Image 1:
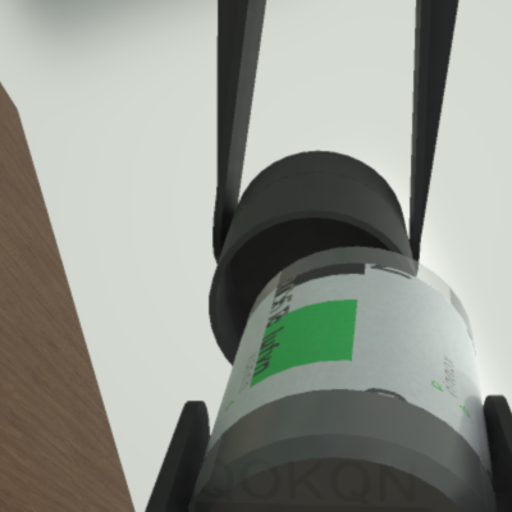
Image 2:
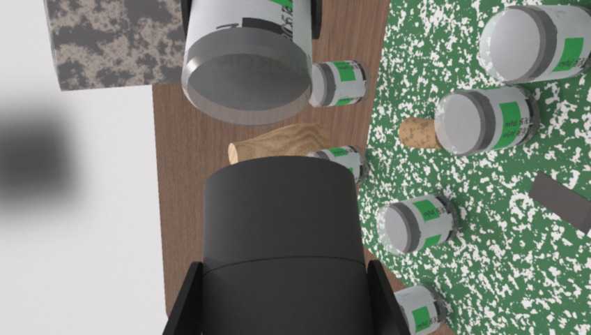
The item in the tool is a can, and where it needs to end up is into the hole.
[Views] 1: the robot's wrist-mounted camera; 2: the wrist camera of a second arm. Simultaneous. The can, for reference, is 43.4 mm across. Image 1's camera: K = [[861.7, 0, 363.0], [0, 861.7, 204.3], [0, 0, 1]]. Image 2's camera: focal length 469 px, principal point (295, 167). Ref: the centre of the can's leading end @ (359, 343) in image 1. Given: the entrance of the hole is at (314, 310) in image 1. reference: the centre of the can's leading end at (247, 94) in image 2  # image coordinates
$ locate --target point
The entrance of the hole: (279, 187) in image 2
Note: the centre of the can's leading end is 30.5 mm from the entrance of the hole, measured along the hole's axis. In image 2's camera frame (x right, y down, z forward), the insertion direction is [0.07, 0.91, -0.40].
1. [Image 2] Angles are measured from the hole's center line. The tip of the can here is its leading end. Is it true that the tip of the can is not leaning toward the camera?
No
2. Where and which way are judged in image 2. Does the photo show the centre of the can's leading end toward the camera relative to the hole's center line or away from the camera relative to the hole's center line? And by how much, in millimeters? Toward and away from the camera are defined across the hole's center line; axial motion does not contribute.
toward, 8.1 mm
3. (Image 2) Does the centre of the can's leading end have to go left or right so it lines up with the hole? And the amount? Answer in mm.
right, 9.3 mm
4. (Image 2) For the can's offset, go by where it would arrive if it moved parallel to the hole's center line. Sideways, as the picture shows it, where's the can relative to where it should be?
Too far left
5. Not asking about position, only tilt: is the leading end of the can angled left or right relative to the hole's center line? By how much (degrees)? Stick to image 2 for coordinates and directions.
left, 4°
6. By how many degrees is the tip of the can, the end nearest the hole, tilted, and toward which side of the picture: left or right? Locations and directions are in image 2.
4° to the left
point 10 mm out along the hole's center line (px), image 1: (313, 330)
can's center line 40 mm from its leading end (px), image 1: (346, 489)
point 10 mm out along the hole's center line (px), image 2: (278, 159)
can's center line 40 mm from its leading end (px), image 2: (252, 7)
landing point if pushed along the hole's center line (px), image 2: (249, 179)
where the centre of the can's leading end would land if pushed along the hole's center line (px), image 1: (356, 278)
